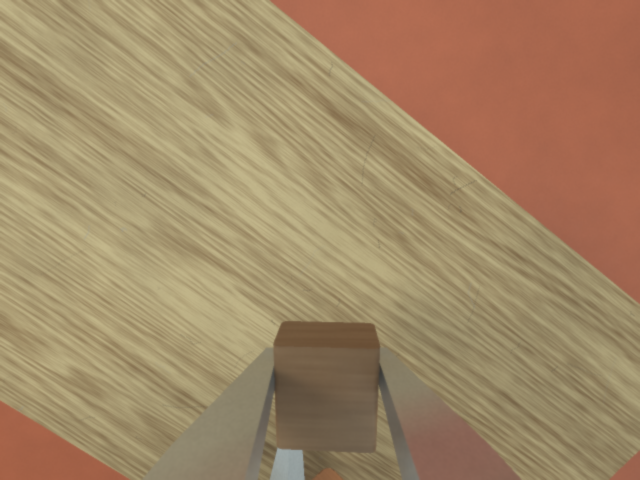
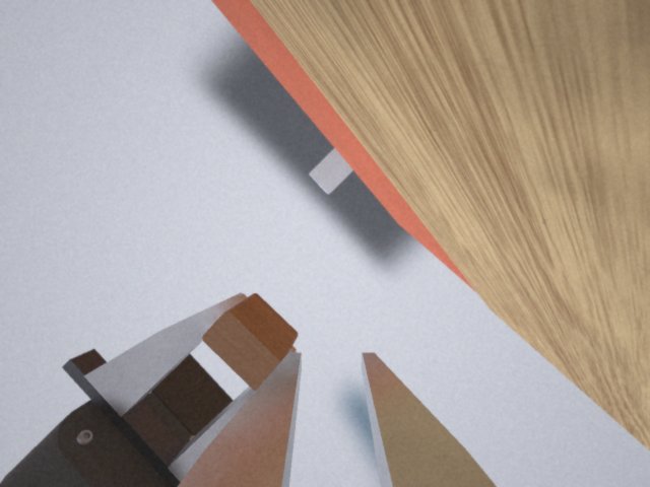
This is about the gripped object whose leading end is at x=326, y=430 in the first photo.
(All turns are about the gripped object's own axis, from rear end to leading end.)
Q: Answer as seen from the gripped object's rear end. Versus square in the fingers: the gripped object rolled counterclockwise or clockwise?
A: clockwise

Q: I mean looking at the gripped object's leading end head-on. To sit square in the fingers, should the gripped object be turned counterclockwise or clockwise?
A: clockwise

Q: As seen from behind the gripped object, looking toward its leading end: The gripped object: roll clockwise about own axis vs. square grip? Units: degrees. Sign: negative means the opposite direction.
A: 3

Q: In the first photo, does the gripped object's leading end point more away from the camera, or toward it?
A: away

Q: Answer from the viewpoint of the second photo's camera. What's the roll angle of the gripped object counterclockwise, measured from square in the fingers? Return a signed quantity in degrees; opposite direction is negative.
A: 3
